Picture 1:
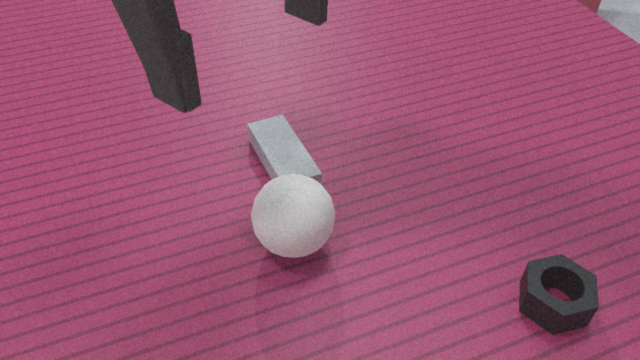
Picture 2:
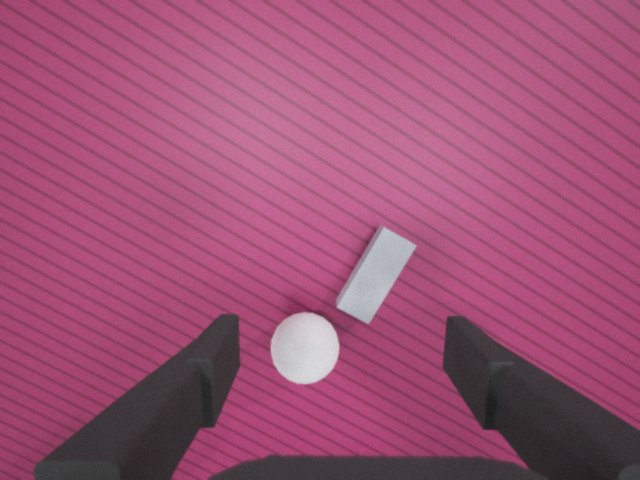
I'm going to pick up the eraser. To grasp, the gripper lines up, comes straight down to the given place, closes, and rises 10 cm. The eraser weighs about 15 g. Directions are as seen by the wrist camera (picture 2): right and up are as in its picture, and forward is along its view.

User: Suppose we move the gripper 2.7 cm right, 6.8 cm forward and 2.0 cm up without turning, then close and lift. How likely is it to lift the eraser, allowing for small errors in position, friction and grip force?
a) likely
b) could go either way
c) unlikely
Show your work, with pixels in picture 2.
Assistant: Open fingertips: [312, 273] and [447, 274]
Their height above the table: 2.2 cm
Way in: clear.
Between the pads: nothing. They close 0.9 cm short of it.
Answer: c

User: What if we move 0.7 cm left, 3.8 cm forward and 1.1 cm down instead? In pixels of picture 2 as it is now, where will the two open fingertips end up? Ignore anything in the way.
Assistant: [245, 340] and [404, 341]

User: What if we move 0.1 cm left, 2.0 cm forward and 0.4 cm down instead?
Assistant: [247, 336] and [425, 337]

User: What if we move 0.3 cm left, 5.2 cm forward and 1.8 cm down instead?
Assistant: [256, 345] and [403, 347]

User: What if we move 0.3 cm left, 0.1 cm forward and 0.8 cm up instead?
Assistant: [233, 320] and [435, 322]

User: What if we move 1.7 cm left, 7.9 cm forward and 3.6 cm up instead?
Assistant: [242, 246] and [370, 247]

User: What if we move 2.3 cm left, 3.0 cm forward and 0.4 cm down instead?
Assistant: [208, 330] and [375, 332]

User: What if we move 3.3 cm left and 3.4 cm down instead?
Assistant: [158, 425] and [362, 427]

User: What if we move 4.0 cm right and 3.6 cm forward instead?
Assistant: [336, 319] and [496, 320]
